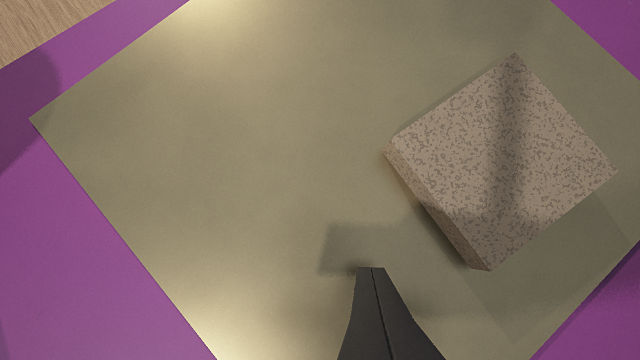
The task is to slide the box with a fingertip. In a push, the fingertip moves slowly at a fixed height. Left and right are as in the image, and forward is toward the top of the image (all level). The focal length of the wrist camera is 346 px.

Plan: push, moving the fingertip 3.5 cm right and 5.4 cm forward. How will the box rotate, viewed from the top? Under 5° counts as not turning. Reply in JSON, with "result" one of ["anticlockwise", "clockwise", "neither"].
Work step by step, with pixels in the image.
The push goes from (369, 271) to (432, 166).
In the image, it goes mostly up.
The center of mass is at (493, 160). Projected to the push's height, it's at (497, 158).
The push's line passes left of the center of mass.
Pushing up, left of the center of mass, turns it clockwise.
Answer: {"result": "clockwise"}
